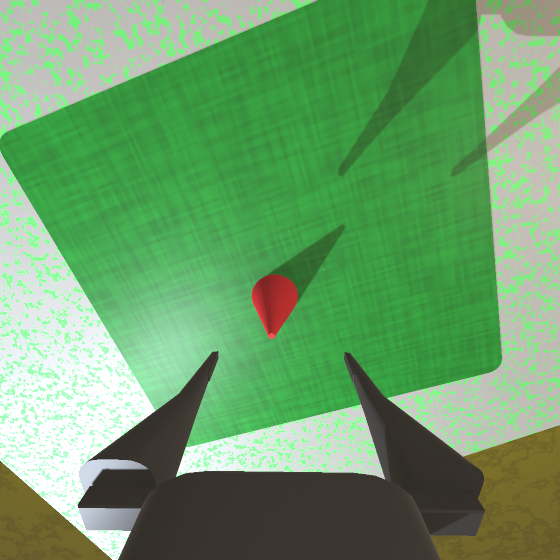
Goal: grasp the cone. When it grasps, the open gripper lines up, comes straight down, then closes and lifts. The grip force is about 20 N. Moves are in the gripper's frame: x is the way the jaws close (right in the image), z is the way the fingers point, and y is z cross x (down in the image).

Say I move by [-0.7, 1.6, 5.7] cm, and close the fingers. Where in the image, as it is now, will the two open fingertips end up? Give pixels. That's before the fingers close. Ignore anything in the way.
[227, 331] and [318, 331]

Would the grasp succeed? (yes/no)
no
